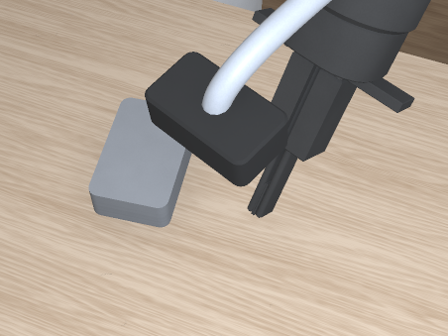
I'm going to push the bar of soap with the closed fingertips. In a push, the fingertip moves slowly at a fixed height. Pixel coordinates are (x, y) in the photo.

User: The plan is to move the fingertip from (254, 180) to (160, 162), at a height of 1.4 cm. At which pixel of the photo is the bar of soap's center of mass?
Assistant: (145, 161)

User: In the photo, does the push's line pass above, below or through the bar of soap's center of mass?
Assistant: Through it

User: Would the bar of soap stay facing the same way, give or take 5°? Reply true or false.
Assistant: true
